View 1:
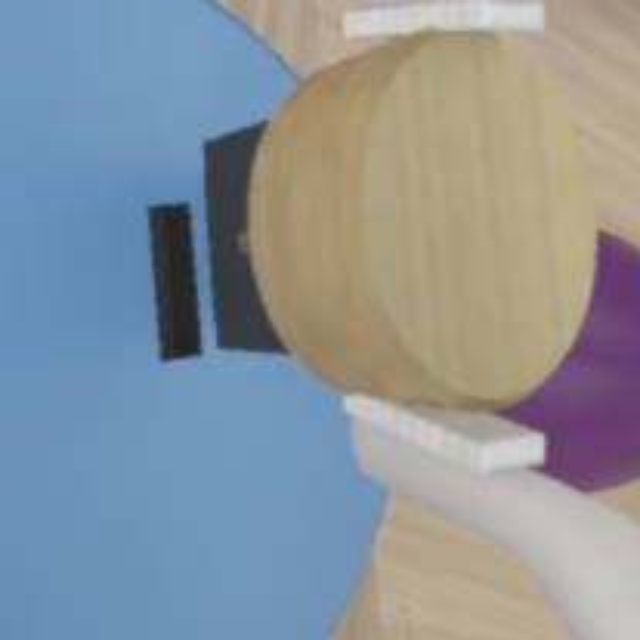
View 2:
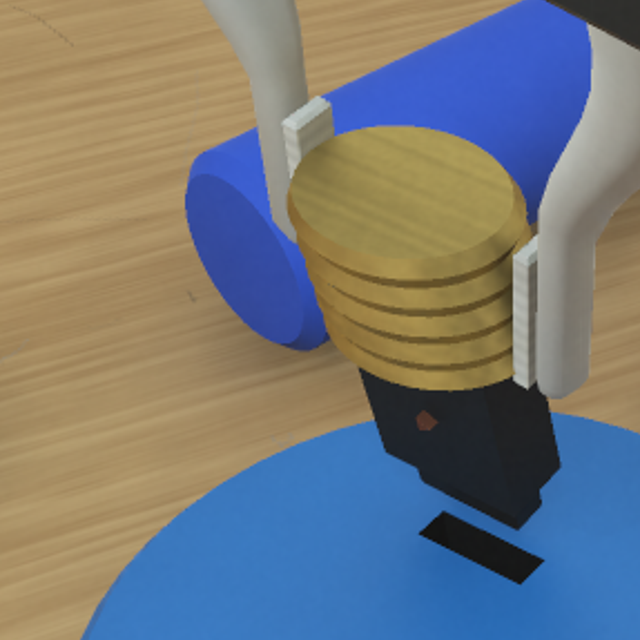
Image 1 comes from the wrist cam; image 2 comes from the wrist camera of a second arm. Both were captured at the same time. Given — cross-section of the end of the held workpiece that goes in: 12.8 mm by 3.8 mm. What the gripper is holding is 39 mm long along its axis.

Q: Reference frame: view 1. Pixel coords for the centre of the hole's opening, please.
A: [175, 280]

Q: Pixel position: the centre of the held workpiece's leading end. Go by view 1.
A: [228, 244]

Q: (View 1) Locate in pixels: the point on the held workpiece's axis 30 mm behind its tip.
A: [402, 222]

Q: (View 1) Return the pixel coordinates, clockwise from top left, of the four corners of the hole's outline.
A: [146, 205], [189, 202], [203, 355], [160, 362]

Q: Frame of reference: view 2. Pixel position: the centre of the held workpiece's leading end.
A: [481, 495]

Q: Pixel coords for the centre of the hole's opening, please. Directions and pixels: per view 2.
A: [481, 547]

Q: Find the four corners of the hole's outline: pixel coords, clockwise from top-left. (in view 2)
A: [417, 534], [443, 510], [545, 560], [520, 585]

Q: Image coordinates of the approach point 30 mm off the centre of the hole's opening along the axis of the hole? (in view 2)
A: [449, 306]

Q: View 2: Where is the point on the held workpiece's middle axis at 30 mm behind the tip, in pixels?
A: [423, 273]

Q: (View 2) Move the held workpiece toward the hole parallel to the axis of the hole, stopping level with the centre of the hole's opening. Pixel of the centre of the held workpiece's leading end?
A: [484, 514]

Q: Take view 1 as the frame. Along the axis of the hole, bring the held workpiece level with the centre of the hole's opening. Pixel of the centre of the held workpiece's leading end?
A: [212, 246]

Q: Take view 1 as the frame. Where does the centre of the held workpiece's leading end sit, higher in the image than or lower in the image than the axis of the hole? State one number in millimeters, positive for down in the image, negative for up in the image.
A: -2.6

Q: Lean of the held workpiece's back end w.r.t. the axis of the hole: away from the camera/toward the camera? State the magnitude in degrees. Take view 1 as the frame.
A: Toward, 7.4°

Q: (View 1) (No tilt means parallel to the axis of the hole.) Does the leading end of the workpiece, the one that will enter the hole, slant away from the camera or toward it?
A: away

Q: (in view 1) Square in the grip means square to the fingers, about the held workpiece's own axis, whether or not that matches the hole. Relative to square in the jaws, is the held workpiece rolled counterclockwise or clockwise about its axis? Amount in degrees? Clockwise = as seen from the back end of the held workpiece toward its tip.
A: Counterclockwise, 0.8°

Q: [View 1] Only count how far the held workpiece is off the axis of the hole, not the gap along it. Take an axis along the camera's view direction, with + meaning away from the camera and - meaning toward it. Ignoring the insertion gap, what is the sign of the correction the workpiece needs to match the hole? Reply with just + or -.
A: -

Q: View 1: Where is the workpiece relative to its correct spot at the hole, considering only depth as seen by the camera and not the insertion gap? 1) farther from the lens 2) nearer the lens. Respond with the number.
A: 1

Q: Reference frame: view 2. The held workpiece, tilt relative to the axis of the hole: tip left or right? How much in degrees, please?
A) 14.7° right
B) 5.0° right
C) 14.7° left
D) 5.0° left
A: B

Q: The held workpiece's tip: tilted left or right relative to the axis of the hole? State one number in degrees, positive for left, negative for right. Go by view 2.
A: -5.0
